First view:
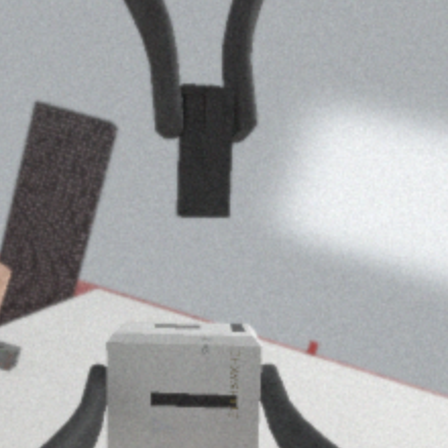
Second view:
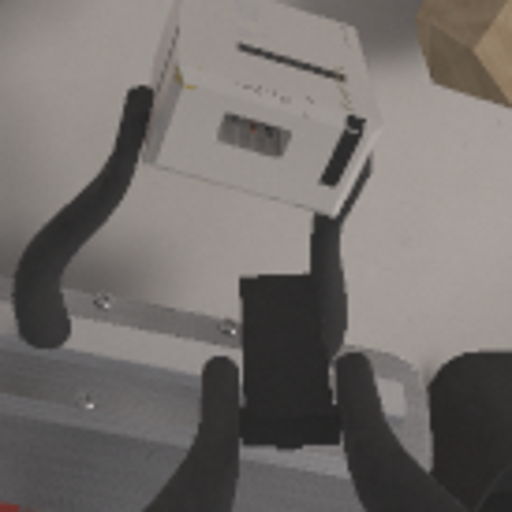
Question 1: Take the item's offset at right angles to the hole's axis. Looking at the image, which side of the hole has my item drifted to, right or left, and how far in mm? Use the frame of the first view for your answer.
Right, 6.1 mm

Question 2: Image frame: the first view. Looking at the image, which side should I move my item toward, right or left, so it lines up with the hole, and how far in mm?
Left, 6.1 mm

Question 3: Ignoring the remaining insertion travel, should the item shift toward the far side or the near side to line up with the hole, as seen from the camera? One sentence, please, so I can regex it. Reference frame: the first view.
It should shift toward the far side.
